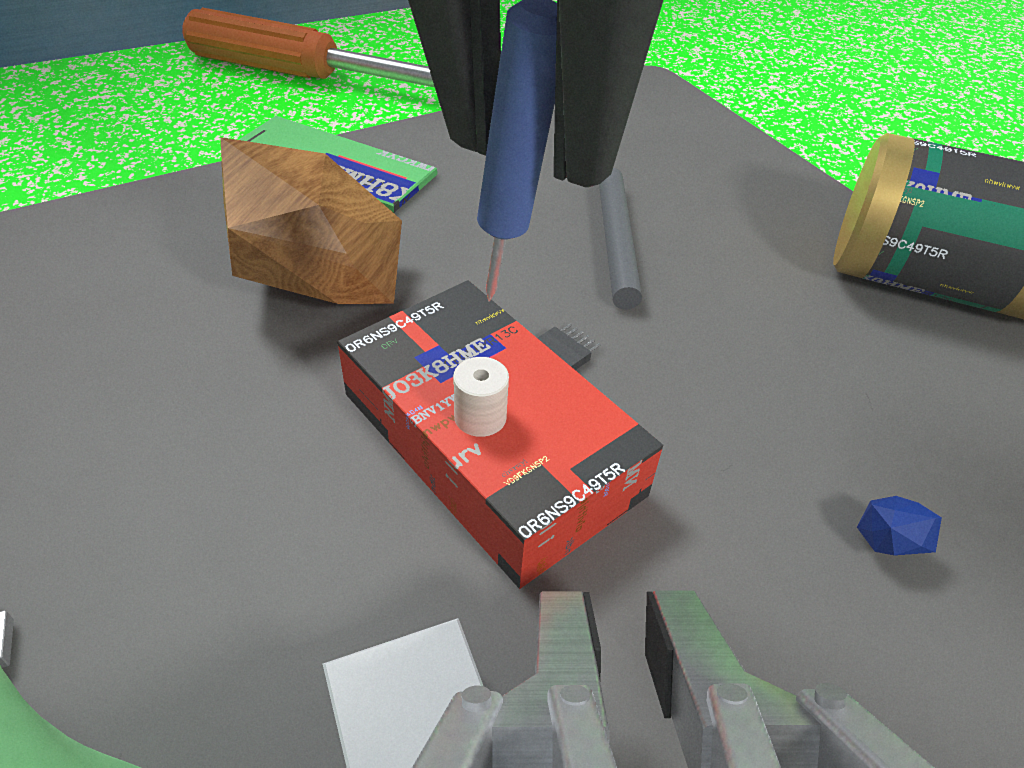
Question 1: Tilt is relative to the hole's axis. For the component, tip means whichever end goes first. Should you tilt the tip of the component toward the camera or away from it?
toward

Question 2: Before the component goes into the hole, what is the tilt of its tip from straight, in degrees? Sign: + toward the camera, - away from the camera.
-4°

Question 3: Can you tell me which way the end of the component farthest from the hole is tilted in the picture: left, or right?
Right

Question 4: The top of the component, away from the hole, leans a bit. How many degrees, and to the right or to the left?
6° to the right

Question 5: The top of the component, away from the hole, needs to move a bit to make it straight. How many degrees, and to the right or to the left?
6° to the left

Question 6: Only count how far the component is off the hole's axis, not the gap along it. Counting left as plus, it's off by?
-1.4 mm

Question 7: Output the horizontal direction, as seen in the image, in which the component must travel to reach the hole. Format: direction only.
left

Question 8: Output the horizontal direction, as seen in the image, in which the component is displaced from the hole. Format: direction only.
right
